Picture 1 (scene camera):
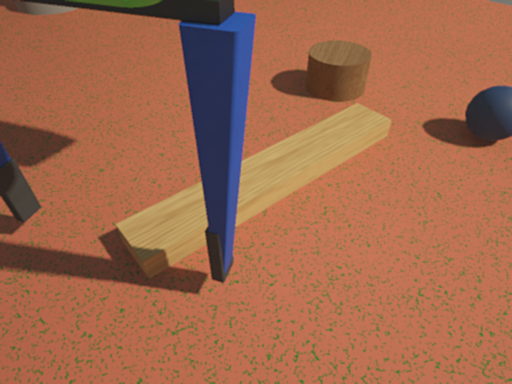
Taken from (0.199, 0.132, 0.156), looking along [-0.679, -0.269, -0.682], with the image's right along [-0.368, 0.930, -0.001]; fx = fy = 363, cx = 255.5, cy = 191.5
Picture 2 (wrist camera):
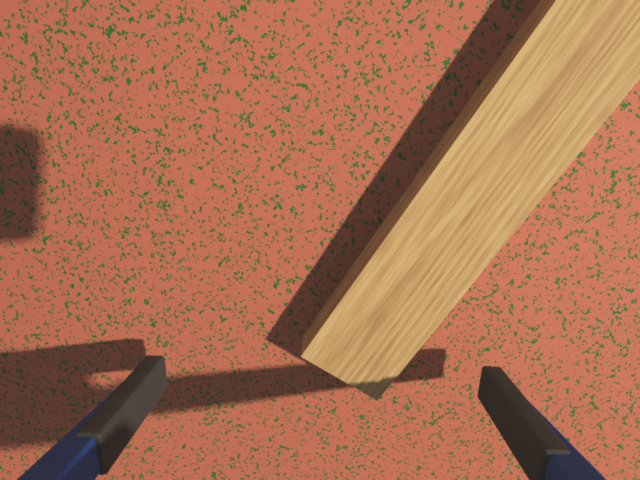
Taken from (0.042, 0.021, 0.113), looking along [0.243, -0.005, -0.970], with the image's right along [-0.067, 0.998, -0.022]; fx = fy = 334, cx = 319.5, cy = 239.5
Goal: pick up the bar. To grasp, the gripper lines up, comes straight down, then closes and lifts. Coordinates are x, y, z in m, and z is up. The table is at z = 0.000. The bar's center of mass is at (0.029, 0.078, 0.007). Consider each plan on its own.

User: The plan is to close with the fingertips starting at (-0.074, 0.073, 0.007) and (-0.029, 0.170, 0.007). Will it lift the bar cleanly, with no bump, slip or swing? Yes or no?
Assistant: Yes

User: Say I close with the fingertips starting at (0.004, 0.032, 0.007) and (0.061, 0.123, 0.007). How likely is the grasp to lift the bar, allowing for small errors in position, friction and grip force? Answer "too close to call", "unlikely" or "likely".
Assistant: likely

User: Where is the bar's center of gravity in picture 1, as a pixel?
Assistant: (275, 172)
